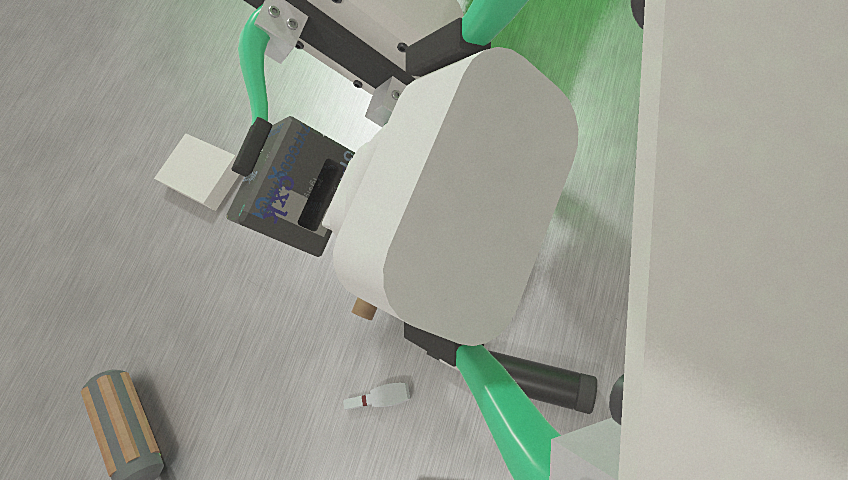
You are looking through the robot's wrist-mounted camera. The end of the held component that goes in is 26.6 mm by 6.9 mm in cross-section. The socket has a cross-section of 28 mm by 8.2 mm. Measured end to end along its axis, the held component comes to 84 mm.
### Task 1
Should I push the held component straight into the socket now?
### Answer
No. Shift the held component 3.7 mm towards the camera. Then push it straight in.

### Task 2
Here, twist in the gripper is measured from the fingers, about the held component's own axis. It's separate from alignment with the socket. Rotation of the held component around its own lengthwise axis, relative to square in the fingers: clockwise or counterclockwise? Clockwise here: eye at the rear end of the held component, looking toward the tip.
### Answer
clockwise

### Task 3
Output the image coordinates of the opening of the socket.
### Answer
(321, 195)

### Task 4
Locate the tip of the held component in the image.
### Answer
(344, 195)

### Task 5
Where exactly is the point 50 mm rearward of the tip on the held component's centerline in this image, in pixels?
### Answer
(411, 197)

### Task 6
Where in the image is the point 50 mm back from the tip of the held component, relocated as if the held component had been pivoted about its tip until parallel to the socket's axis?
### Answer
(411, 197)

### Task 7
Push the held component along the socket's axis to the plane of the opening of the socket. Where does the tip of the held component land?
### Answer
(330, 194)

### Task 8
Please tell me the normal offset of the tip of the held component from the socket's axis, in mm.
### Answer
3.7 mm
